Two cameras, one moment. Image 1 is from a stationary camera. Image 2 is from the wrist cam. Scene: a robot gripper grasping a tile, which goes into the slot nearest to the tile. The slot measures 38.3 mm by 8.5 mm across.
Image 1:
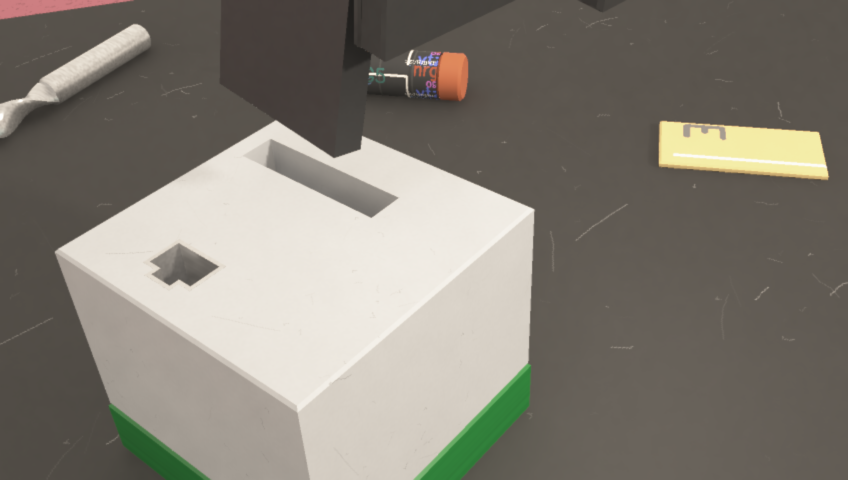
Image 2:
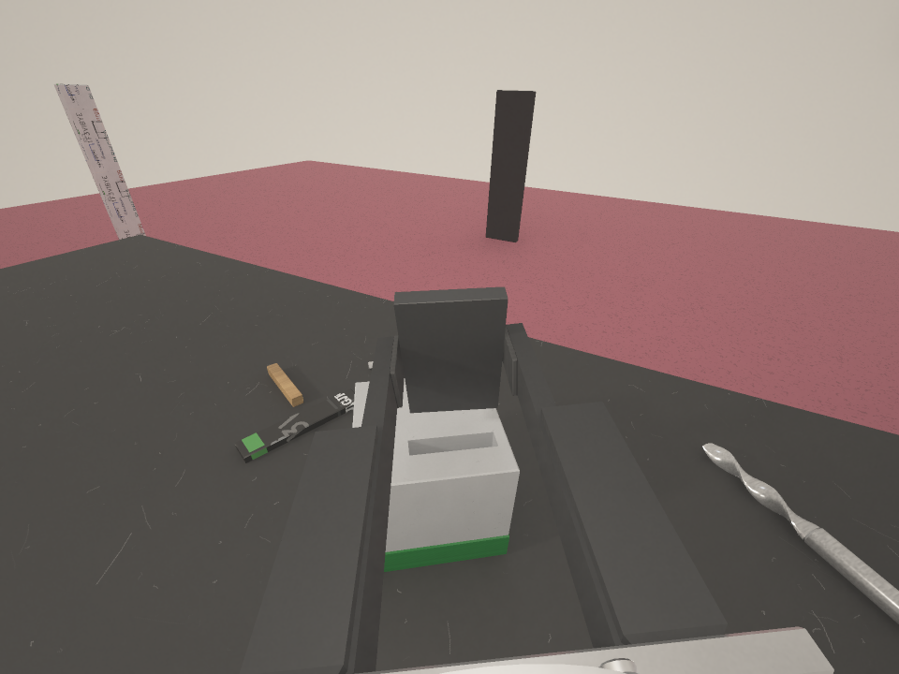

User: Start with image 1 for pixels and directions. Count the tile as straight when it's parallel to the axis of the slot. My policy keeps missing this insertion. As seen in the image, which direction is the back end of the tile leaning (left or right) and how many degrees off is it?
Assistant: Right, 11 degrees

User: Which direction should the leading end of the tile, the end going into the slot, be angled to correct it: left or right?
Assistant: right

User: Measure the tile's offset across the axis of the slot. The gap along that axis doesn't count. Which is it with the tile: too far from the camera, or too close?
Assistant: Too close to the camera, 3.0 mm.

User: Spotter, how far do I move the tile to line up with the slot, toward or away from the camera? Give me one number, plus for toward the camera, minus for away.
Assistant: -3.0 mm

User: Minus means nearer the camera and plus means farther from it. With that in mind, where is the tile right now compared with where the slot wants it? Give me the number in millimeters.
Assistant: -3.0 mm

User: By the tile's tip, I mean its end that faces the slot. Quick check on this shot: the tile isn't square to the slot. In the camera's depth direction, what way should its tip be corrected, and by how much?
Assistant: Away from the camera, 3°

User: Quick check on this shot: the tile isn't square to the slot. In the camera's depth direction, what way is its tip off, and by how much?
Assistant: Toward the camera, 3°

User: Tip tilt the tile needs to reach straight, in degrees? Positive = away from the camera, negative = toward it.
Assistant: +3°

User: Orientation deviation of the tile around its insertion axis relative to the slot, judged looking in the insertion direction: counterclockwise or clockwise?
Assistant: clockwise

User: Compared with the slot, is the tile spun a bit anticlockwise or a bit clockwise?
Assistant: clockwise

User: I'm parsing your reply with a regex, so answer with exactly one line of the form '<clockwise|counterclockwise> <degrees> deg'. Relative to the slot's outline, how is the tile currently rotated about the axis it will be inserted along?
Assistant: clockwise 6 deg

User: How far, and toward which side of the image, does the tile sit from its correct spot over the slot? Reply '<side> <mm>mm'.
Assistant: left 4.4mm

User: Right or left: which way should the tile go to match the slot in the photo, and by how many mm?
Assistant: Right, 4.4 mm
